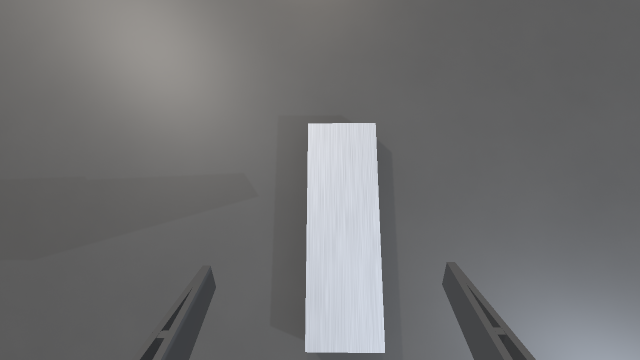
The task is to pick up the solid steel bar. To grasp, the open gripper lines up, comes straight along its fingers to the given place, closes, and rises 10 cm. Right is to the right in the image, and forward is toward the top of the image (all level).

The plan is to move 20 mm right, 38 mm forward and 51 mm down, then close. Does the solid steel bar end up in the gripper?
No

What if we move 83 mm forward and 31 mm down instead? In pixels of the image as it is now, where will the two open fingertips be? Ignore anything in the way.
(246, 113) and (408, 109)

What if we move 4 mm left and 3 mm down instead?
(206, 275) and (431, 272)

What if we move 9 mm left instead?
(189, 276) and (419, 273)

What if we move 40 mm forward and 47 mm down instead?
(249, 195) and (405, 192)
